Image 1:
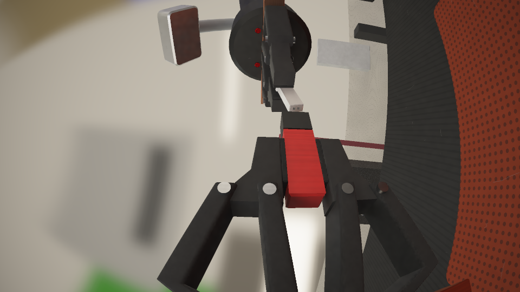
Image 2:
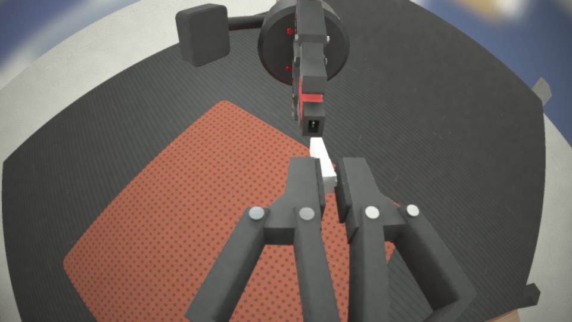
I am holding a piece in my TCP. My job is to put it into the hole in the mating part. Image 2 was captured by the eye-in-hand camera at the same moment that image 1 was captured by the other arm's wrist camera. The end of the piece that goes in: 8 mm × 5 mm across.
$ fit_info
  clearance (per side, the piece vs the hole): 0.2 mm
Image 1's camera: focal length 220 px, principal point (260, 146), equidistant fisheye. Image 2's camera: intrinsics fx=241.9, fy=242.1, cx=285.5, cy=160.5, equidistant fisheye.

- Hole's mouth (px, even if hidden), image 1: (294, 119)
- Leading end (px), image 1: (296, 108)
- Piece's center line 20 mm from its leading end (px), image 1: (286, 91)
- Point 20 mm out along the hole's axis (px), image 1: (290, 97)
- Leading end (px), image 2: (315, 144)
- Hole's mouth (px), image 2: (313, 126)
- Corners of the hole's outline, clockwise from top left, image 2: (308, 120), (319, 120), (318, 133), (307, 132)
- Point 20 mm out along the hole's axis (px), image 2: (316, 156)
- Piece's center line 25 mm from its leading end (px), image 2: (326, 179)
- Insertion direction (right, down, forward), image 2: [0.01, -0.75, 0.66]
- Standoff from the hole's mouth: 10.2 mm
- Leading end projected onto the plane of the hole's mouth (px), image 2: (313, 130)
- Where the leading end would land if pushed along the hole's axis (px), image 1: (298, 120)
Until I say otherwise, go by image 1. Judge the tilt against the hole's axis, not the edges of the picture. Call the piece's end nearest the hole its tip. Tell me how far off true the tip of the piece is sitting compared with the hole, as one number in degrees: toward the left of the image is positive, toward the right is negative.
-12°
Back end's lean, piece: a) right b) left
b
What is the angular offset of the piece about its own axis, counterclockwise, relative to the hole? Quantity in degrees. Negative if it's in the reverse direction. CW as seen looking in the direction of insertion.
0
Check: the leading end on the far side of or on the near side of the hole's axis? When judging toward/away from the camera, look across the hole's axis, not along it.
Far side
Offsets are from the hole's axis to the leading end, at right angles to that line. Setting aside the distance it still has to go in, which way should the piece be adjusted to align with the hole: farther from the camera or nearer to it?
Nearer
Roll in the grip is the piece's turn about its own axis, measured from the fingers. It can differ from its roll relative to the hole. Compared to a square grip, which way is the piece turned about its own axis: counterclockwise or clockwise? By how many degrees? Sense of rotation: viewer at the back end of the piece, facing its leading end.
0°
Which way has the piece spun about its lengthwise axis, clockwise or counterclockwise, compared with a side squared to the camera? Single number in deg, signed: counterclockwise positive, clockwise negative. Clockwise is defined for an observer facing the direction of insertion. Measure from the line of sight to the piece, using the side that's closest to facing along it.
+31
